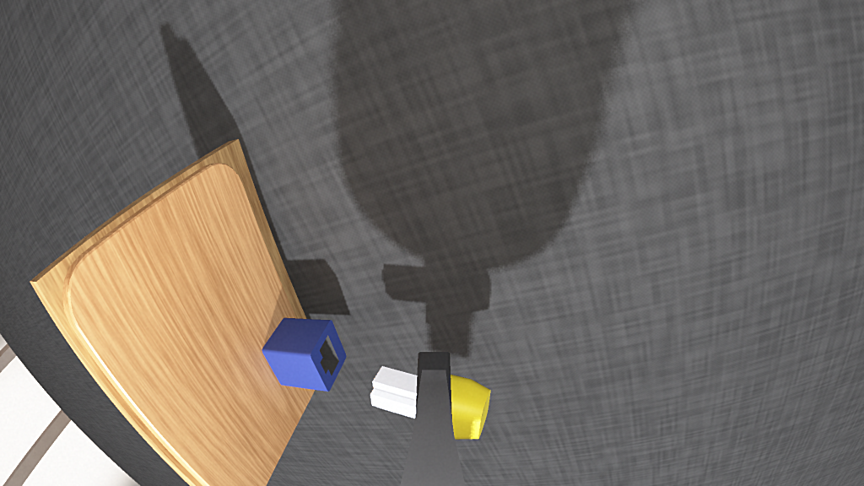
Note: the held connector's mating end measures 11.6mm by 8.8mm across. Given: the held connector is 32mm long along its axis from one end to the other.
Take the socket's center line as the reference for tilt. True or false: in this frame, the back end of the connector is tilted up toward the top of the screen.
False
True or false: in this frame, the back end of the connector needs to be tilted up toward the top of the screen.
True
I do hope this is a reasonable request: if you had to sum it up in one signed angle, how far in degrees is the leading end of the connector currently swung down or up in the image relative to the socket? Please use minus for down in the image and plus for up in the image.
+11.2°
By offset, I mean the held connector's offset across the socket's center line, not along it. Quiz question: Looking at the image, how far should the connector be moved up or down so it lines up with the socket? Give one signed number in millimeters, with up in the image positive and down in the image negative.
+8 mm
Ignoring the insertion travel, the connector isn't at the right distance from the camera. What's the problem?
It's too close to the camera.
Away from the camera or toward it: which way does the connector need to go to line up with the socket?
away
